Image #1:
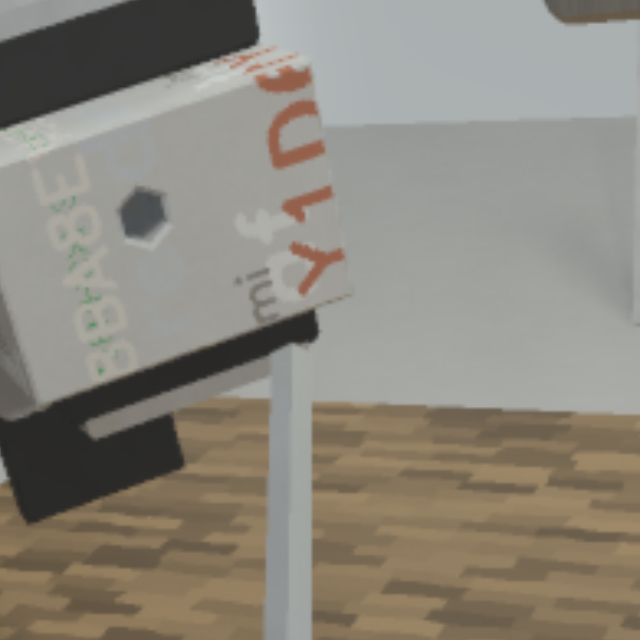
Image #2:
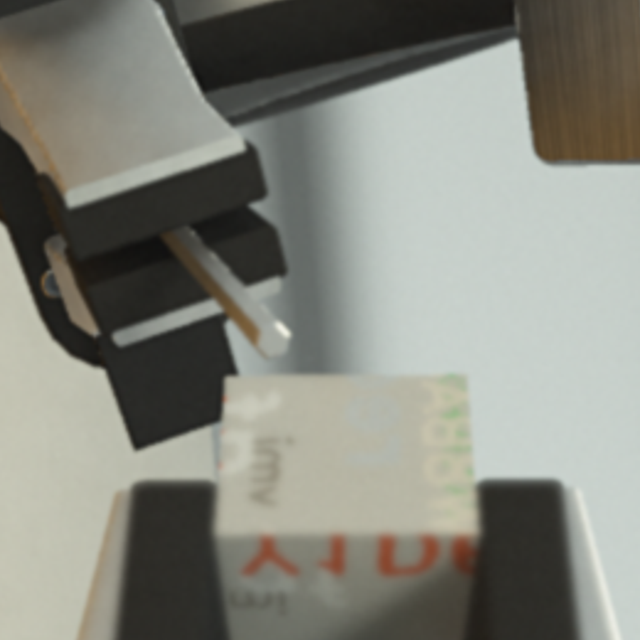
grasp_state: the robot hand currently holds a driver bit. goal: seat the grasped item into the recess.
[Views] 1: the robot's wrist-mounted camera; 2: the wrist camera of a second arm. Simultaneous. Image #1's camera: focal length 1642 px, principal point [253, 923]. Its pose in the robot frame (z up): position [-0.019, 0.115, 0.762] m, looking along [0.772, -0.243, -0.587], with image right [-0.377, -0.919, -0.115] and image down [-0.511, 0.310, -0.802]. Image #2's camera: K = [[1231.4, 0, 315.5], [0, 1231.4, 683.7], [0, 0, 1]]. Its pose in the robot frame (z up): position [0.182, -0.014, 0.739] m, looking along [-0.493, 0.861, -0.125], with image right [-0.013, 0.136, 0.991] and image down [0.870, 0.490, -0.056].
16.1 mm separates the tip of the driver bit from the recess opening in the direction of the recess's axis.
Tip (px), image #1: [292, 360]
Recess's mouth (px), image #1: [144, 218]
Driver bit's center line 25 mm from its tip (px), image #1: [288, 601]
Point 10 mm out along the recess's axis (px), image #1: [184, 243]
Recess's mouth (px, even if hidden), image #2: [370, 506]
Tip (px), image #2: [272, 341]
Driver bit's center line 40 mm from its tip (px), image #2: [188, 247]
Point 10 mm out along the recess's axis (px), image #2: [369, 423]
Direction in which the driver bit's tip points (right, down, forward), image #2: [0.28, 0.51, -0.81]
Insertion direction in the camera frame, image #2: [-0.01, 0.85, -0.52]
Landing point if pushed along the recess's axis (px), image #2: [267, 474]
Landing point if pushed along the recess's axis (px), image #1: [221, 311]

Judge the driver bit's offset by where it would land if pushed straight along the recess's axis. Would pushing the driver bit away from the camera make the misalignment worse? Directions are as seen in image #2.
No

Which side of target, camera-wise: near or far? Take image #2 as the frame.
Near.

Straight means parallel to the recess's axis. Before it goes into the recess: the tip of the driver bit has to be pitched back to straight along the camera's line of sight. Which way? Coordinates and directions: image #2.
Away from the lens

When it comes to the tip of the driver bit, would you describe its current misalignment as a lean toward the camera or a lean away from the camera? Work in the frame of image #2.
Toward

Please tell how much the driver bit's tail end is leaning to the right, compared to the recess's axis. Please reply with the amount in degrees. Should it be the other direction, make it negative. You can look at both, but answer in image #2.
-17

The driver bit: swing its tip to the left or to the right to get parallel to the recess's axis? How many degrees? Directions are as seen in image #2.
Left, 17°
